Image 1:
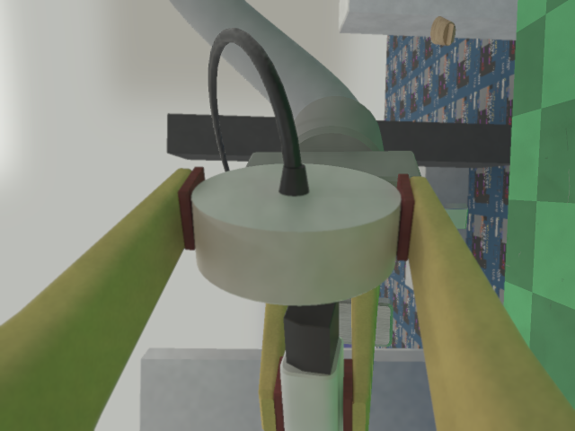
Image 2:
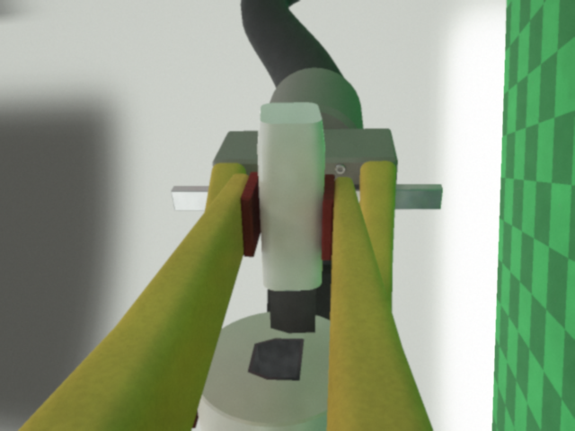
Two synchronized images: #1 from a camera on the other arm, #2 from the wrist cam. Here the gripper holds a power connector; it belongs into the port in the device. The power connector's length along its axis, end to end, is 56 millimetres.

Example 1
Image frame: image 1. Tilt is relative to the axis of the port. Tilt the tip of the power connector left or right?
Right
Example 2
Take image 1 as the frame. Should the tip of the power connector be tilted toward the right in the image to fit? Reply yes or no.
yes
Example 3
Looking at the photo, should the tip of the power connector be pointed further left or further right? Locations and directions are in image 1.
It should be pointed further right.
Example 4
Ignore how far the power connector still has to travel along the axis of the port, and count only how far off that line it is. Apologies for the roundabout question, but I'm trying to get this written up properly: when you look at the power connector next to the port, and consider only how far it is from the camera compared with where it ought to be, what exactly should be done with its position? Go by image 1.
Move it farther from the camera
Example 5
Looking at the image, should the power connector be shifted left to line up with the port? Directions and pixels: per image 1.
Yes
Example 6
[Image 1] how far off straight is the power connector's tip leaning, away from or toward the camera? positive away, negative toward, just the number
-5°
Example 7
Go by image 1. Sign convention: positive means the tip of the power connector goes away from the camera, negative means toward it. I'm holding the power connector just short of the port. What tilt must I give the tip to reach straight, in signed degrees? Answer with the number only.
5
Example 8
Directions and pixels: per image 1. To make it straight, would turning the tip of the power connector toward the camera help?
No
